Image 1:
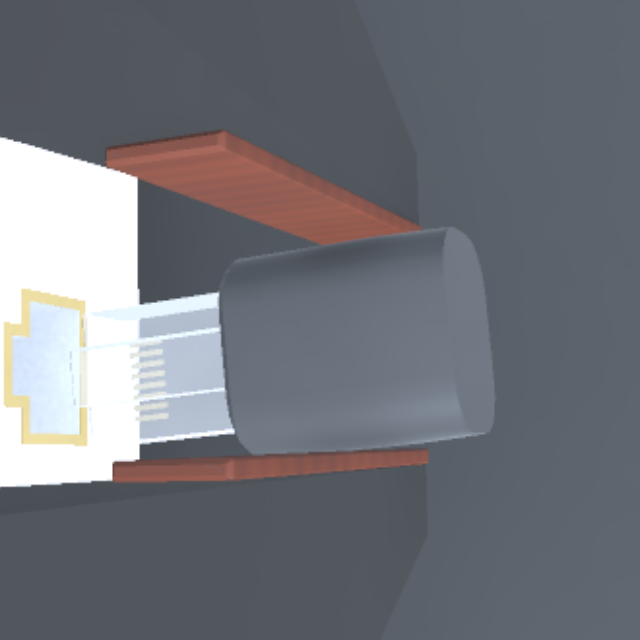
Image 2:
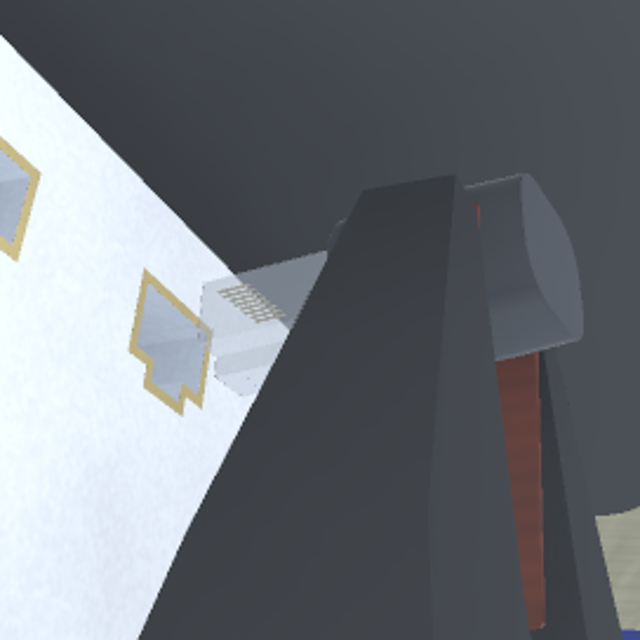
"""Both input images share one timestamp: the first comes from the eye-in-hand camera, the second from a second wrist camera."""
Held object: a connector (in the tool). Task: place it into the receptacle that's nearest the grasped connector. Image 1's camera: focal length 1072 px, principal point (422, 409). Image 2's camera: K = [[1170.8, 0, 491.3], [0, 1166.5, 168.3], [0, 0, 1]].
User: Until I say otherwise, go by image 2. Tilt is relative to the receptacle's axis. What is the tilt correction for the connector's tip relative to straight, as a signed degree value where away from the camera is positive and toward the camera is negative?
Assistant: -2°
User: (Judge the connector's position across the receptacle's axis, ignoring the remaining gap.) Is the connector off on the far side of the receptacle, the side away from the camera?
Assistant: Yes
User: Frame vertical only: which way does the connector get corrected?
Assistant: Toward the top
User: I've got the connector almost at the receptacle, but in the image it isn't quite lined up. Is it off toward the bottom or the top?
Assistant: bottom
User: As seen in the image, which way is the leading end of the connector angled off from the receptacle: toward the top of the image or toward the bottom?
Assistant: bottom
